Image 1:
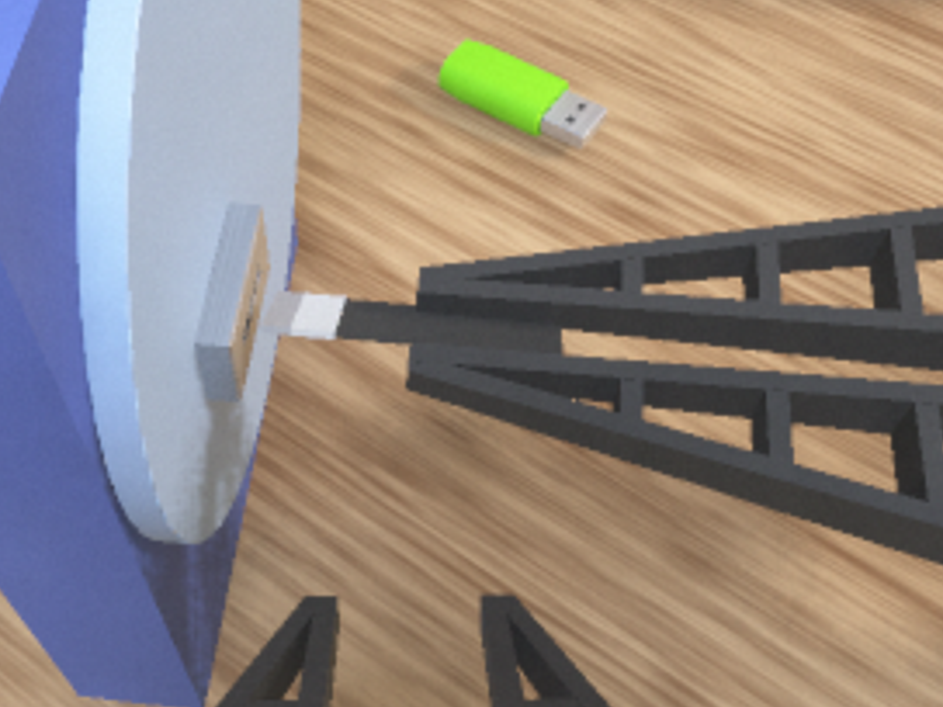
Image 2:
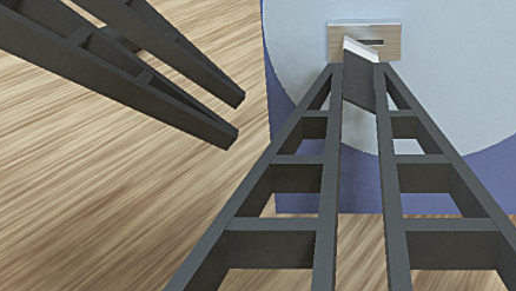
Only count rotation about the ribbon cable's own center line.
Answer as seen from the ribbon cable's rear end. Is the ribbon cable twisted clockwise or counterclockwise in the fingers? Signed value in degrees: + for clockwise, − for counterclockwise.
29
